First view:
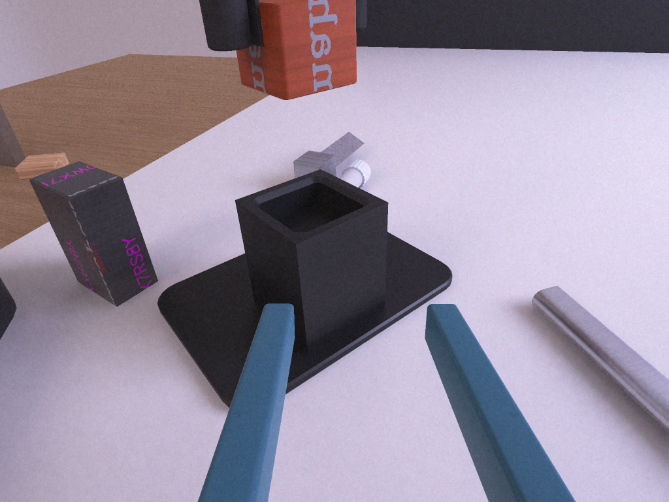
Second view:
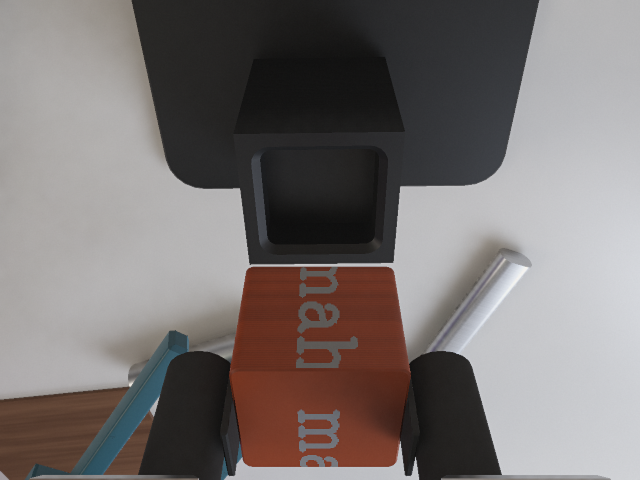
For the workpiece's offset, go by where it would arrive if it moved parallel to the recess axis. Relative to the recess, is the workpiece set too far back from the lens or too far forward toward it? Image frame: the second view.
Too far forward toward the lens, 1.1 mm.
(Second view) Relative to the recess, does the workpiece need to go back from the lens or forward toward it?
Back from the lens, 1.1 mm.
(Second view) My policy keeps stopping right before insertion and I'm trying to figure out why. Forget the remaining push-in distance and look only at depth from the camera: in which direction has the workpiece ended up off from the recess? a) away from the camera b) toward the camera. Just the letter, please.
b
